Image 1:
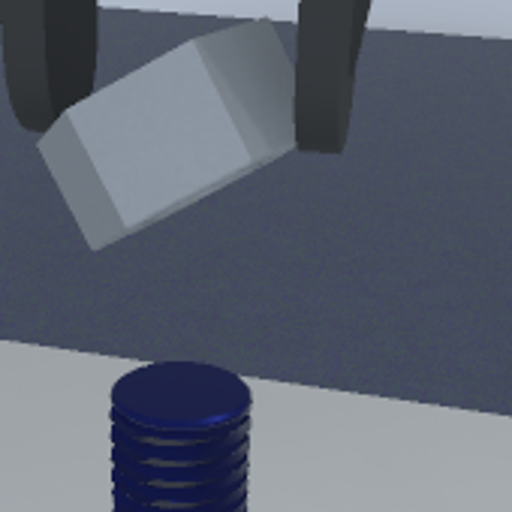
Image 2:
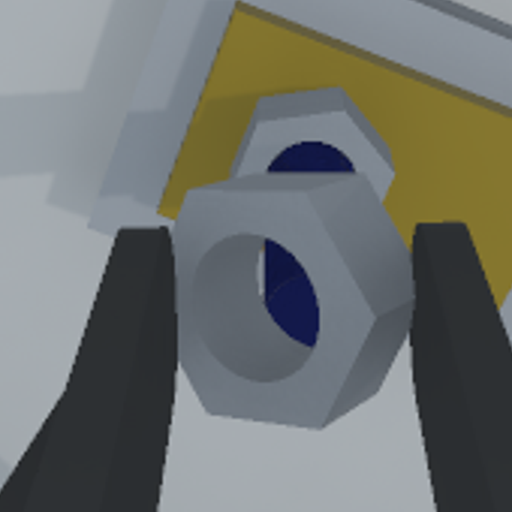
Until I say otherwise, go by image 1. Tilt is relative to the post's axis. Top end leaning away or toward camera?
away

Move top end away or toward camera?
toward

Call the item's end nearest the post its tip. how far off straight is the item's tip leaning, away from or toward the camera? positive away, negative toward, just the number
-19°

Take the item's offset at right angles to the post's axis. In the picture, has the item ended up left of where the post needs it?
No

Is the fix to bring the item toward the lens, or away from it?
Toward the lens, 15 mm.

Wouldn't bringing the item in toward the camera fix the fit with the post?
Yes

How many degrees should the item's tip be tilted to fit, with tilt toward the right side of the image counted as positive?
-28°

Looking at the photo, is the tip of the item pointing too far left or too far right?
It's pointing too far right.
